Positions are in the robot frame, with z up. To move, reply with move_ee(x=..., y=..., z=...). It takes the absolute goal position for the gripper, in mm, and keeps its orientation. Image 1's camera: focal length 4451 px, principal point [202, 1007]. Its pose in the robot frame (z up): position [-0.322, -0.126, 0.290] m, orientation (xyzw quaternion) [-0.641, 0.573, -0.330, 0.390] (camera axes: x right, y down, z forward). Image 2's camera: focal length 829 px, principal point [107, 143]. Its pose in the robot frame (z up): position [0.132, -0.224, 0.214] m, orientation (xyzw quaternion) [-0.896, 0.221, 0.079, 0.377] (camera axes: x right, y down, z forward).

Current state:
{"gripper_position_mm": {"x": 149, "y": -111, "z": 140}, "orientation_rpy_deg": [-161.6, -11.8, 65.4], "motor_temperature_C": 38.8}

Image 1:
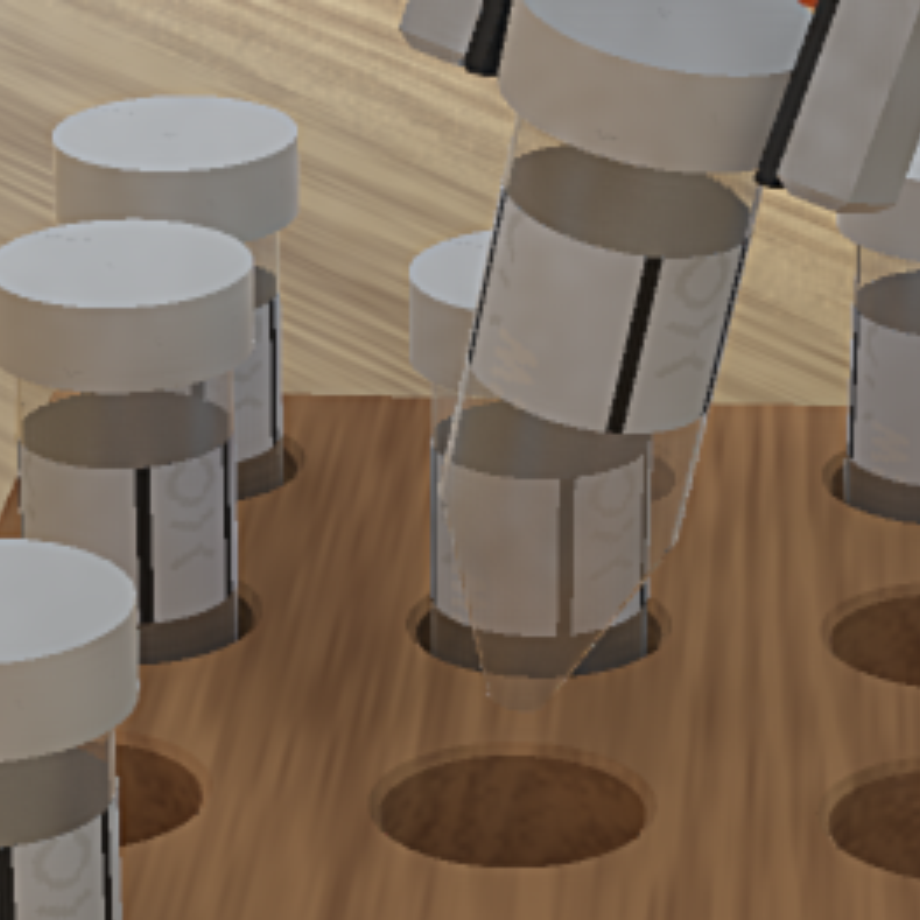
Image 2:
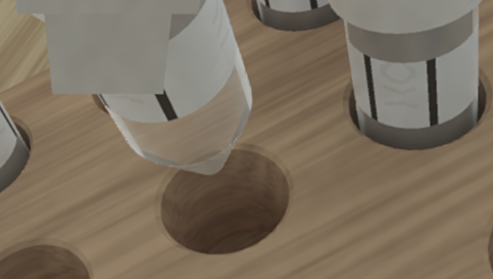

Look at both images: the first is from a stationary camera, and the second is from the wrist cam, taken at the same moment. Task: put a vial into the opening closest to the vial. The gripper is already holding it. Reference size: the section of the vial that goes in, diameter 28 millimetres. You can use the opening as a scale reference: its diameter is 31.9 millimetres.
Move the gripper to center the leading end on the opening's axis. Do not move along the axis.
move_ee(x=149, y=-111, z=140)
